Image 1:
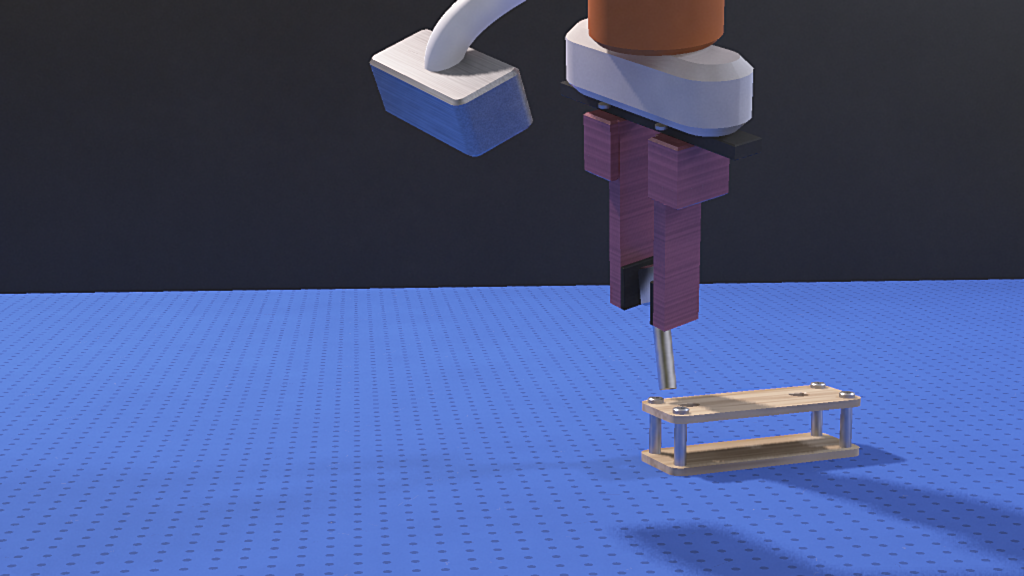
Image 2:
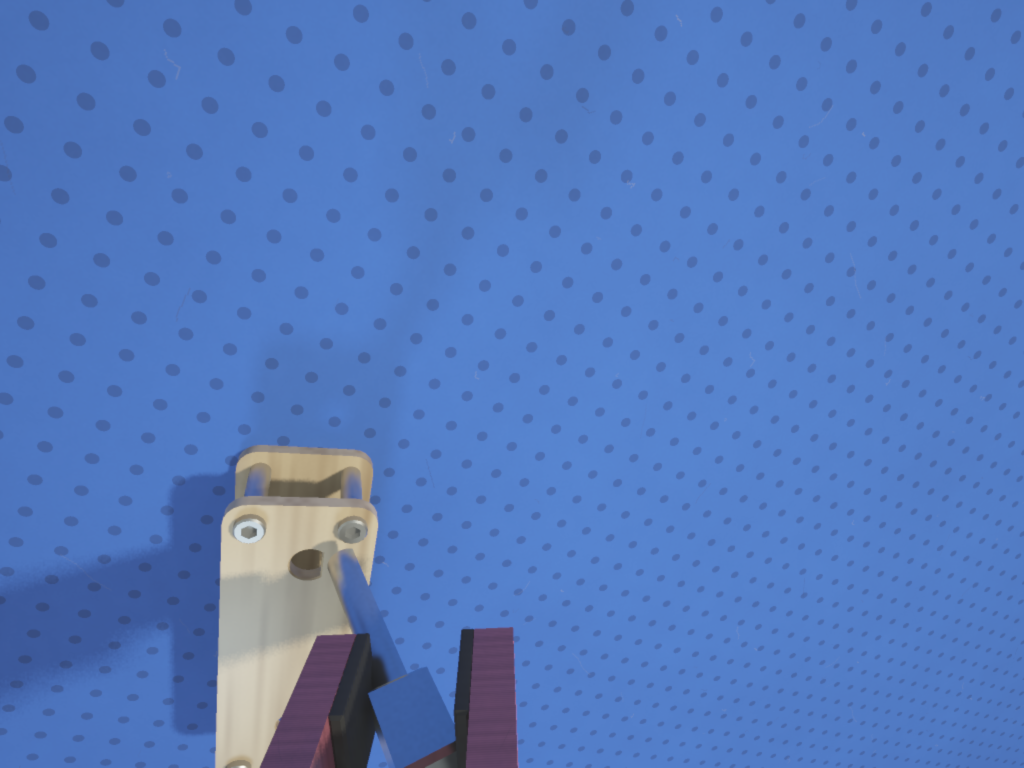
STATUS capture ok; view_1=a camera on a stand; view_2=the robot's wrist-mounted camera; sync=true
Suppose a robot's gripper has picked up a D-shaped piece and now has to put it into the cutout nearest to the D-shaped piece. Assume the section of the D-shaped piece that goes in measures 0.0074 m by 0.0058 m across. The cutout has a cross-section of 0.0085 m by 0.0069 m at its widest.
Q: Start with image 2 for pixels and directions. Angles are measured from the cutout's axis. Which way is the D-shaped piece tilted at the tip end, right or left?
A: Left

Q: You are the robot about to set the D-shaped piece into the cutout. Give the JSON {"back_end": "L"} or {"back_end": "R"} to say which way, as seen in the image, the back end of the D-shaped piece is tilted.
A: {"back_end": "R"}

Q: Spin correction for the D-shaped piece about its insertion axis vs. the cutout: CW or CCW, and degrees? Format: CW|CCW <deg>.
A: CW 13.7

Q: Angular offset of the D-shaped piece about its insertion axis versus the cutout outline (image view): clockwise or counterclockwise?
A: counterclockwise

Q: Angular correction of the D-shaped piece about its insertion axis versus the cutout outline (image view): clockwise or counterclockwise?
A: clockwise

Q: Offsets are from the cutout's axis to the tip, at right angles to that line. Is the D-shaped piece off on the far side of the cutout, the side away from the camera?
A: No

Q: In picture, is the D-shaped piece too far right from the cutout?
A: Yes
